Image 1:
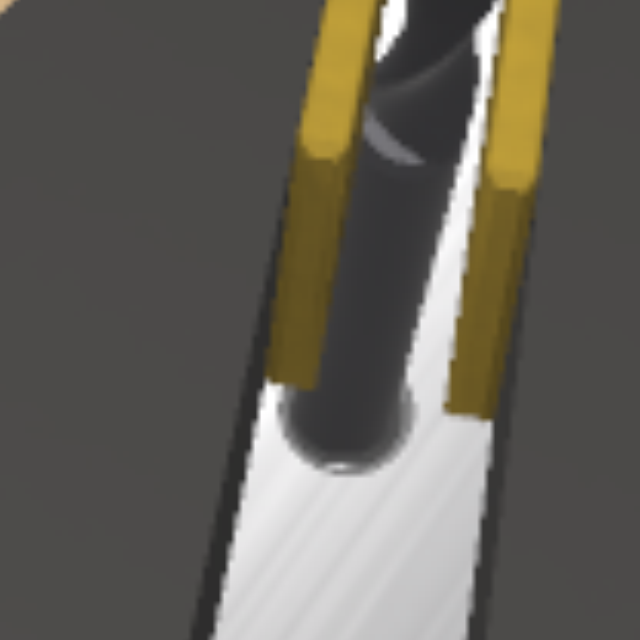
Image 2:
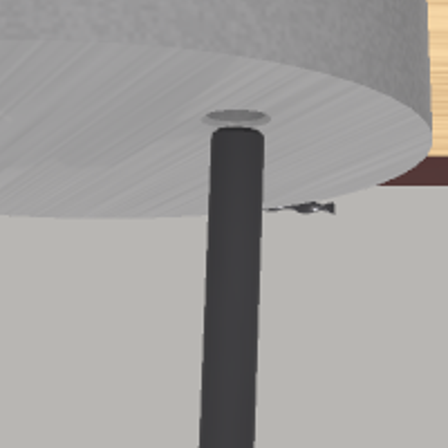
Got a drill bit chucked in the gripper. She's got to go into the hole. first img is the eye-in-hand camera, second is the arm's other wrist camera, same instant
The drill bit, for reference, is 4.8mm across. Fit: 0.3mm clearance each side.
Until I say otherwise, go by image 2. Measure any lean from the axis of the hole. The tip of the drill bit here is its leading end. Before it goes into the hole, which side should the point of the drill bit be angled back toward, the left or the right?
It should be angled back toward the left.
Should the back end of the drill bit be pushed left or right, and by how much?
Right, 2°
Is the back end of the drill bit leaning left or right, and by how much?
Left, 2°
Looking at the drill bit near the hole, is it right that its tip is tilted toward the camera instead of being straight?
Yes
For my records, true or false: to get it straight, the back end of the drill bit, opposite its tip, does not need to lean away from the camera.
True
